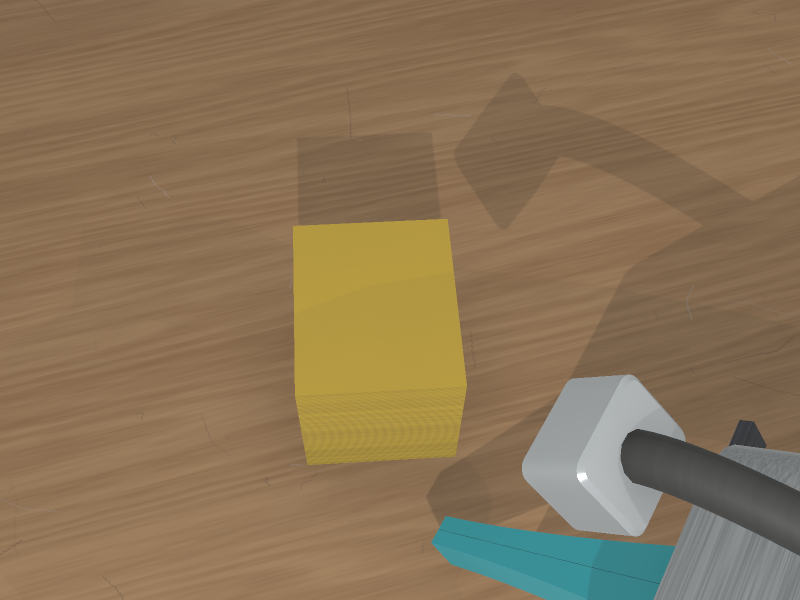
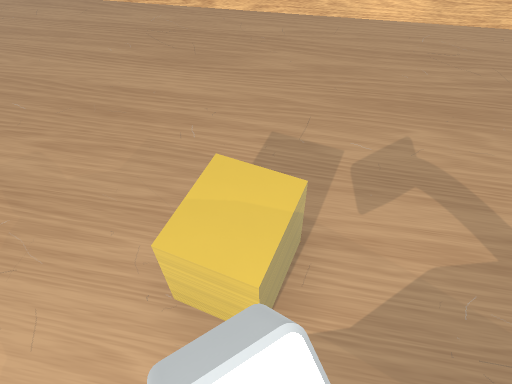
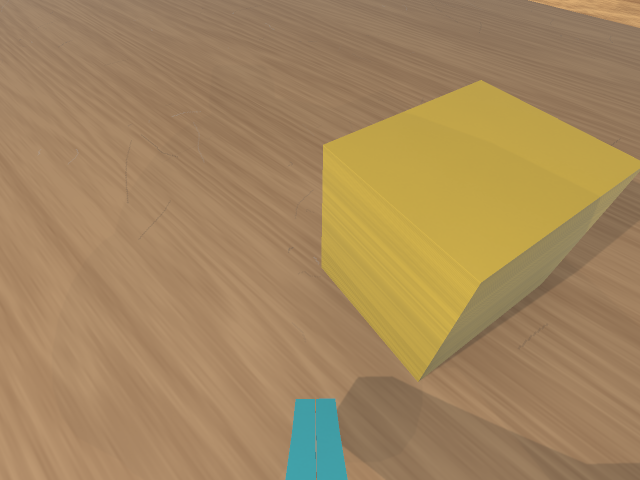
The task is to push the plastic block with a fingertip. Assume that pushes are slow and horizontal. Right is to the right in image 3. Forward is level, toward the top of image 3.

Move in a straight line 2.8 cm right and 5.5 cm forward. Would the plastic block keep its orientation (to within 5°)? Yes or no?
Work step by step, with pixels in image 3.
The push goes from (315, 417) to (385, 272).
In image 3, it goes mostly up.
The center of mass is at (450, 226). Projected to the push's height, it's at (437, 257).
The push's line passes left of the center of mass.
Pushing up, left of the center of mass, turns it clockwise.
Answer: No

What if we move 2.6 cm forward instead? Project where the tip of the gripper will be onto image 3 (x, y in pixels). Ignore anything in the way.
(316, 339)
